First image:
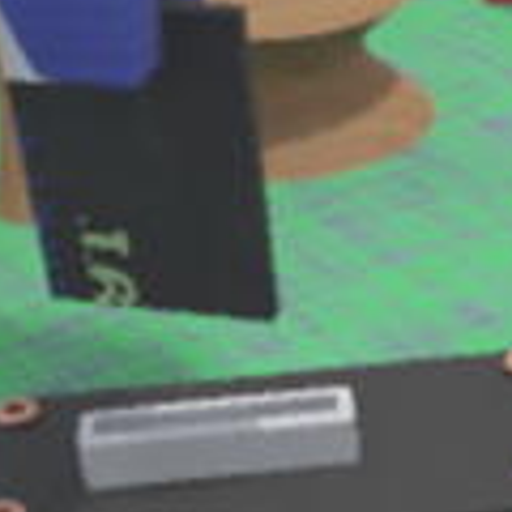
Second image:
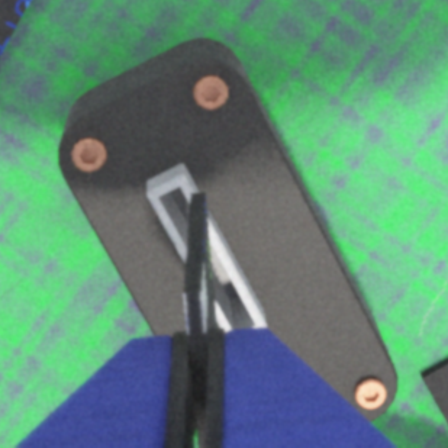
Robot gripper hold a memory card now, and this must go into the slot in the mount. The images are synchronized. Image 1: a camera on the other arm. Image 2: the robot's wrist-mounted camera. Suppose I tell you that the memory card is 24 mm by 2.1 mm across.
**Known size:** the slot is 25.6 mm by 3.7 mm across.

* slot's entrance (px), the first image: (216, 414)
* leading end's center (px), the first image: (164, 307)
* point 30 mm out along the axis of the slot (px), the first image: (179, 143)
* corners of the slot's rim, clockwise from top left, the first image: (92, 417), (337, 393), (339, 411), (91, 436)
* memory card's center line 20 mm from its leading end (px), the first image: (134, 123)
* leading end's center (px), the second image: (205, 272)
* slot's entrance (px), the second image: (207, 262)
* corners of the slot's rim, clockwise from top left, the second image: (158, 197), (179, 186), (256, 325), (235, 336)
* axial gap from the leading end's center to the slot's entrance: 13 mm
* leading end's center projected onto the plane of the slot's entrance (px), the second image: (201, 239)
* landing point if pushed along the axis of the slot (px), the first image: (180, 413)
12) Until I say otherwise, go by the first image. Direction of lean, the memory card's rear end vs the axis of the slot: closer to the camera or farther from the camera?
closer
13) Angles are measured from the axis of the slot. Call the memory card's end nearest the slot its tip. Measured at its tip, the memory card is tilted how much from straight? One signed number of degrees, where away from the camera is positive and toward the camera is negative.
+3.2°
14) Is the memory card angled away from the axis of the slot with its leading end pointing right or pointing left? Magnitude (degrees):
right, 0.7 degrees
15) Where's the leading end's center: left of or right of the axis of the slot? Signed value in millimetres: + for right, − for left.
-4
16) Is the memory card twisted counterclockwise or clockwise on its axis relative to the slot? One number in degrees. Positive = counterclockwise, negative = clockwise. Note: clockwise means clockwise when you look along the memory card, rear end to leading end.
-22.5
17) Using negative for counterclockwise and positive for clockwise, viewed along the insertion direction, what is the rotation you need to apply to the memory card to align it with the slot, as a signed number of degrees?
-22.5°
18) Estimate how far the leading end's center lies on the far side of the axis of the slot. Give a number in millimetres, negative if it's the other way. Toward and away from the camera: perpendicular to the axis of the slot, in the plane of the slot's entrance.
+1
